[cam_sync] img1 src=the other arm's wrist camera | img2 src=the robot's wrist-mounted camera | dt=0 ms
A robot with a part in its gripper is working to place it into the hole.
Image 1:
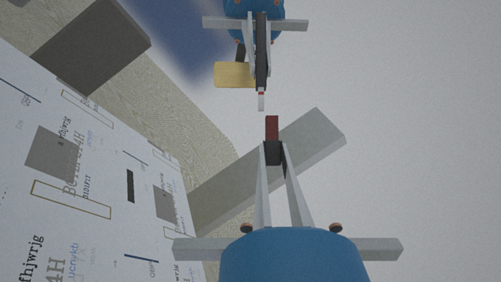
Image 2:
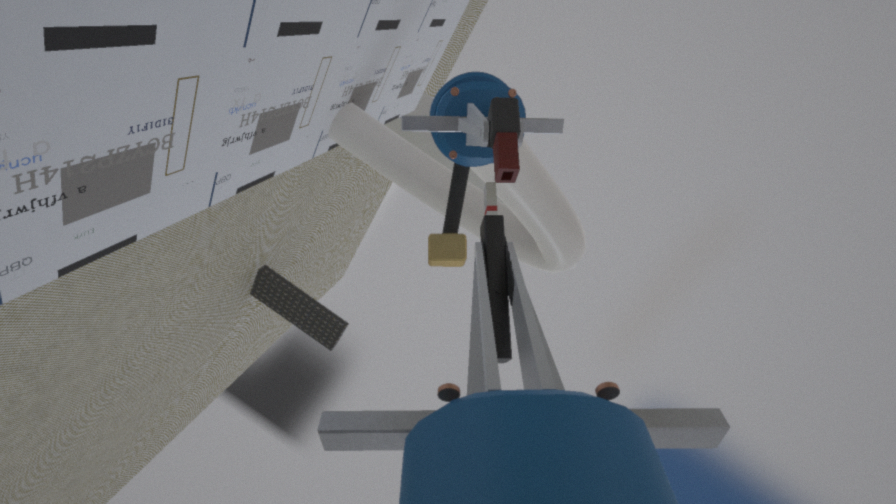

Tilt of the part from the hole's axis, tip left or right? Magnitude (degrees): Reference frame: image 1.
0 deg
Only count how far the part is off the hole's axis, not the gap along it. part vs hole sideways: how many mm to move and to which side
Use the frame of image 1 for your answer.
7.3 mm, right
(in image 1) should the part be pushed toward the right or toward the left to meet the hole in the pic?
toward the right
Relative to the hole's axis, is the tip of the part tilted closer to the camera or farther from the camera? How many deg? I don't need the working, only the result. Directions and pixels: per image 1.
0 deg
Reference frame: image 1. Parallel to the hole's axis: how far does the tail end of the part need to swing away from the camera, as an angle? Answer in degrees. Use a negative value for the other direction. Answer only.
0
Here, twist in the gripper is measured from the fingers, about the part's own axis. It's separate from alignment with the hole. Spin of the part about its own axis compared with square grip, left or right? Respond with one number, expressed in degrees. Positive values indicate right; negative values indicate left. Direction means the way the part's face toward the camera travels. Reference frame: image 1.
-4
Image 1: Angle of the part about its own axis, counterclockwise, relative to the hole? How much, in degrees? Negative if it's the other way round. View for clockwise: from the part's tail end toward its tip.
-1
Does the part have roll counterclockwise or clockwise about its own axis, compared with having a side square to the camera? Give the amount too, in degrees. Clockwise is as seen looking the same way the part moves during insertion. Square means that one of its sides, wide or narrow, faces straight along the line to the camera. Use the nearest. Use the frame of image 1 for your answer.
Can't tell exactly from this view: somewhere between 29 deg clockwise and 22 deg counterclockwise. I'd look again from closer, or from another side.
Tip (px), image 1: (261, 110)
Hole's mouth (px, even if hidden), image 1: (271, 116)
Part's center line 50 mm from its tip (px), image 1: (260, 43)
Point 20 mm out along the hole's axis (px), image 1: (271, 89)
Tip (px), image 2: (489, 185)
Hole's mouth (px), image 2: (507, 176)
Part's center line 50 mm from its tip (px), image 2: (495, 305)
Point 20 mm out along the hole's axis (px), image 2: (510, 220)
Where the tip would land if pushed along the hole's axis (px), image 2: (489, 176)
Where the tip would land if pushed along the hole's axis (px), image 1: (261, 116)
